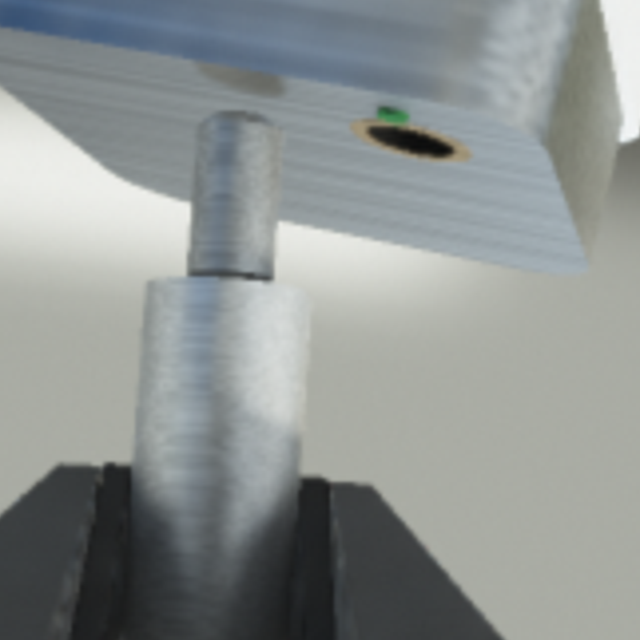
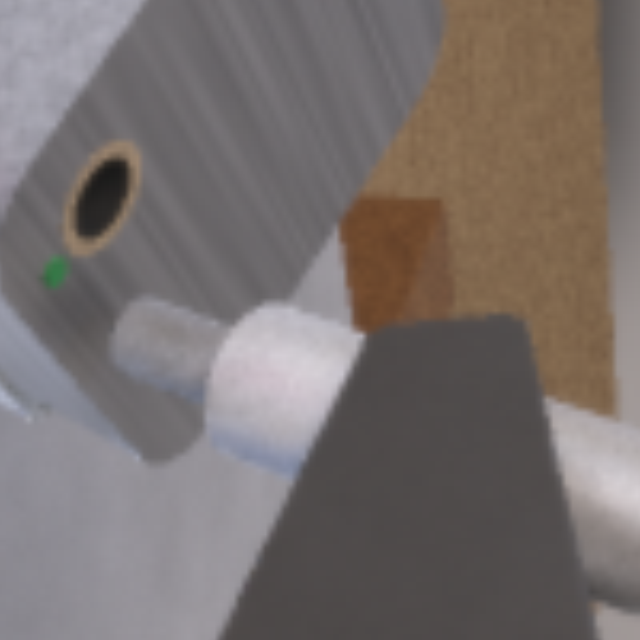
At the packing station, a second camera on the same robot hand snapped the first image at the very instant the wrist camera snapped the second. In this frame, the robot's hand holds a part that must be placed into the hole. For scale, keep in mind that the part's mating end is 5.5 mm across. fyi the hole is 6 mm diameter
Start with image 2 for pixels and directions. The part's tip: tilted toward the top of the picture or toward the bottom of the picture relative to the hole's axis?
down
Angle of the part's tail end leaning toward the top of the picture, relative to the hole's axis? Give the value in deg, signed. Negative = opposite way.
+6
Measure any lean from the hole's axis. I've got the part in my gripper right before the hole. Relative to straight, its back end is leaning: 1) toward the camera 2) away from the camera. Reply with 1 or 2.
1
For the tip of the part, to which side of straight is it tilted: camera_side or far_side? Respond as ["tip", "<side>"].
["tip", "far_side"]
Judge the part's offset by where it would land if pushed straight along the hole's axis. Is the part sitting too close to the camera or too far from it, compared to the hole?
Too far
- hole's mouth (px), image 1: [410, 141]
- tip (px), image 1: [241, 118]
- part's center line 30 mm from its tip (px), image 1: [207, 593]
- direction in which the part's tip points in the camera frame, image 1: [0.07, -0.99, 0.08]
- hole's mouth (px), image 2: [102, 198]
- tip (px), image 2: [129, 332]
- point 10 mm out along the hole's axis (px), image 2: [225, 259]
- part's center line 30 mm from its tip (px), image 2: [501, 472]
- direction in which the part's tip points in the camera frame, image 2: [-0.86, -0.27, 0.44]
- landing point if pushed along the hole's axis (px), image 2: [108, 321]
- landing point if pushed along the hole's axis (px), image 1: [248, 91]
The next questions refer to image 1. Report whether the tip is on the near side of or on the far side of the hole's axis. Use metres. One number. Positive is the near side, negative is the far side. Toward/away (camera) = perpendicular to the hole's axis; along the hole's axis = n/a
+0.0017
